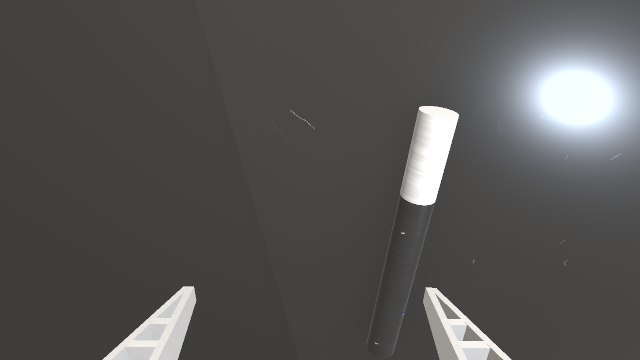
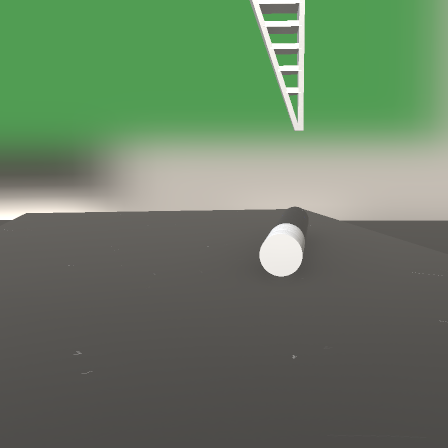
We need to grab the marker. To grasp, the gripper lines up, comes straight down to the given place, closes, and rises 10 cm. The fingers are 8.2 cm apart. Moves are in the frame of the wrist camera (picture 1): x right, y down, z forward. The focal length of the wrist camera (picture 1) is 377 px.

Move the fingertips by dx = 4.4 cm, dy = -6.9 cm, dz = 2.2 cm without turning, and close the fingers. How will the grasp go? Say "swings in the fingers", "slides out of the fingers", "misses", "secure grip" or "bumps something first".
secure grip
